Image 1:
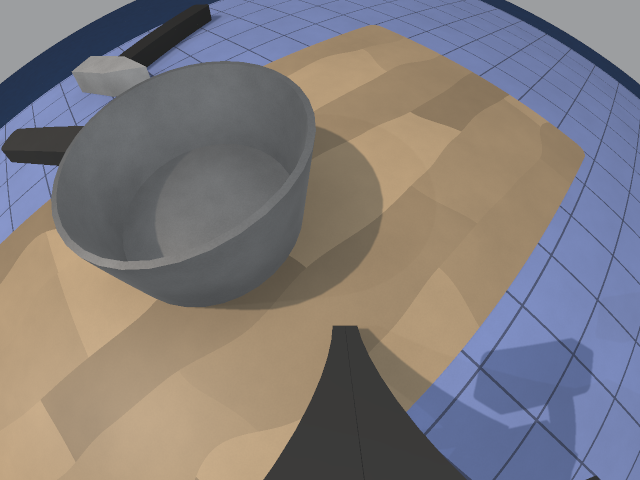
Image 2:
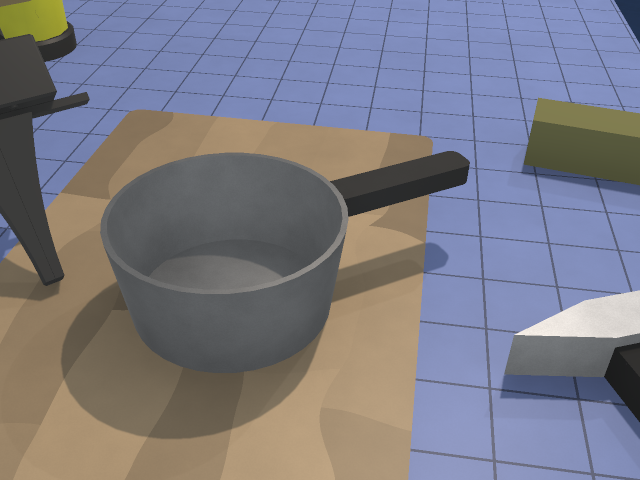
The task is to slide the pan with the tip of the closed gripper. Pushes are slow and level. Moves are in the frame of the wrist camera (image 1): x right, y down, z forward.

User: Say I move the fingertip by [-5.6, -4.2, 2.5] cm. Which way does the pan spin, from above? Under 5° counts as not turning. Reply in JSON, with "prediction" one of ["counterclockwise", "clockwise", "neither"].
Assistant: {"prediction": "neither"}
